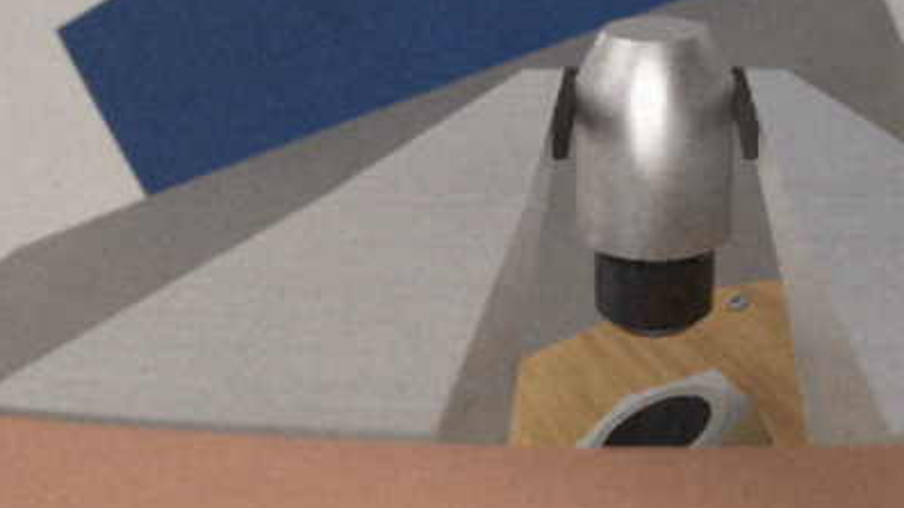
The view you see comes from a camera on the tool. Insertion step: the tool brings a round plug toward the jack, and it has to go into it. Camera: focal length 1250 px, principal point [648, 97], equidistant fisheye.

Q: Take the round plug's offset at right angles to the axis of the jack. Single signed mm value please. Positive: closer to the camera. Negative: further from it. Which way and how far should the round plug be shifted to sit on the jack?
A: 11.2

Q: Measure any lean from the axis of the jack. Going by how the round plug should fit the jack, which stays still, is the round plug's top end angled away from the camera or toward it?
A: The top end is angled 7 degrees toward the camera.

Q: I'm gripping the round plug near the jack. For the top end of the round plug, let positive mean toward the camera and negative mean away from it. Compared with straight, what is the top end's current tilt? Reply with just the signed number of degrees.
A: 7

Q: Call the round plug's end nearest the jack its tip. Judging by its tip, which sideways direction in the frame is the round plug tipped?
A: Left
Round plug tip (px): [654, 318]
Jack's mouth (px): [654, 433]
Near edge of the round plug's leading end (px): [663, 337]
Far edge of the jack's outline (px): [642, 408]
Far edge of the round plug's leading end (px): [646, 301]
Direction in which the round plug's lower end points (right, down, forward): [0.00, 0.96, 0.29]
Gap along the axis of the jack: 10.5 mm
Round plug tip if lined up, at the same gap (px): [621, 372]
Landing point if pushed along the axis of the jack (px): [684, 376]
